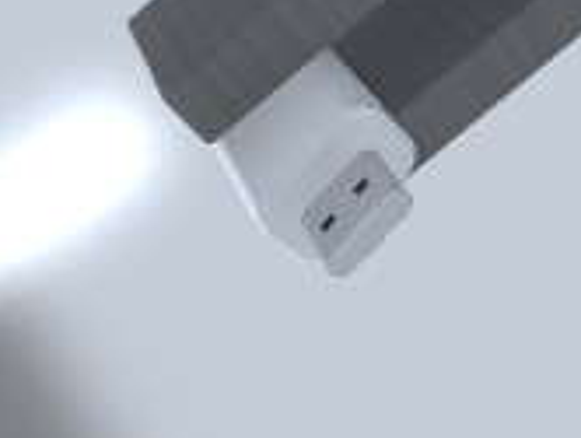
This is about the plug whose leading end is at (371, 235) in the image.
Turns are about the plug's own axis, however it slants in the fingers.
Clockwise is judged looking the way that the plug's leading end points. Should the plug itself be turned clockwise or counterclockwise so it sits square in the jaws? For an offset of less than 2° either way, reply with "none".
Counterclockwise
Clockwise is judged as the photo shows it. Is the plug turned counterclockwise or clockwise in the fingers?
Counterclockwise
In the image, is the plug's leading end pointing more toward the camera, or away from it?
Toward
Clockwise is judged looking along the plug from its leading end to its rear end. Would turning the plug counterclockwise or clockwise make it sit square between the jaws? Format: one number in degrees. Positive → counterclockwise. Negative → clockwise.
-9
